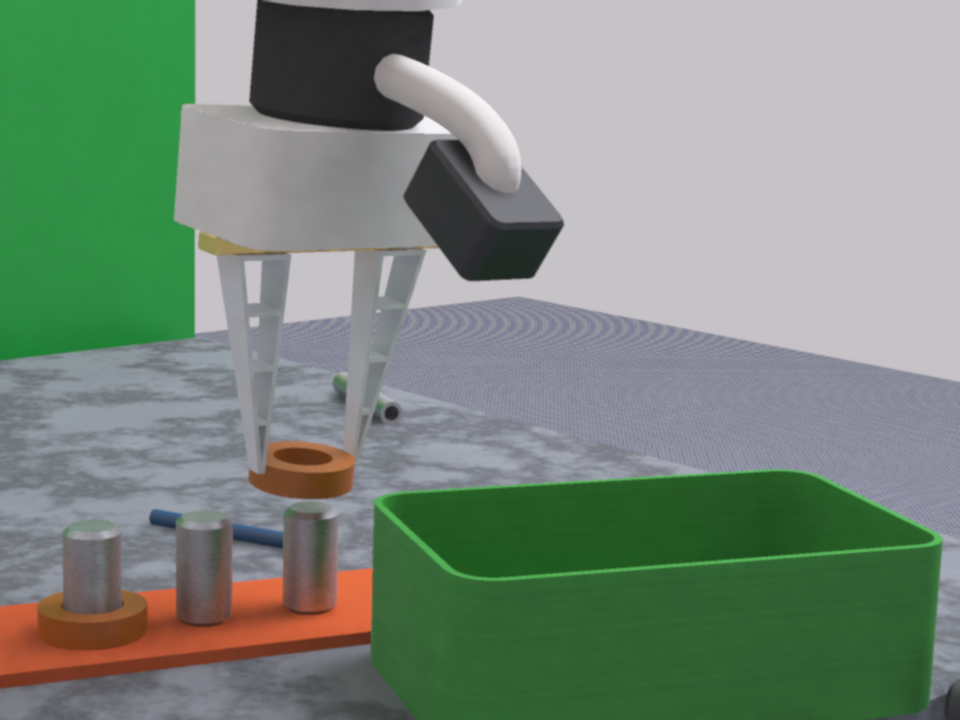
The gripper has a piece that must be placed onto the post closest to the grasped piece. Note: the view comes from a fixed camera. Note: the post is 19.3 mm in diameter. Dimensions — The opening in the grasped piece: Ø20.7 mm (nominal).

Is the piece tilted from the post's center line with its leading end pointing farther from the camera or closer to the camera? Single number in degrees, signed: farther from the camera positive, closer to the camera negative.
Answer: +3
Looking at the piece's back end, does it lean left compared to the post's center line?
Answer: no
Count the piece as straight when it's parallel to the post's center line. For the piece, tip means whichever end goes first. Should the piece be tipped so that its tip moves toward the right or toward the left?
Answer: Its tip should move toward the right.
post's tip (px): x=311, y=507
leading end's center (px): x=300, y=483
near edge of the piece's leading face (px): x=299, y=499
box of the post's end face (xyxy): [289, 501, 332, 512]
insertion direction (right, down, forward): [-0.03, 0.98, 0.19]
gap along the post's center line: 9.9 mm
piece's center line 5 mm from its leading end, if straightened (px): x=300, y=469
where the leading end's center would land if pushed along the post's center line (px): x=300, y=510
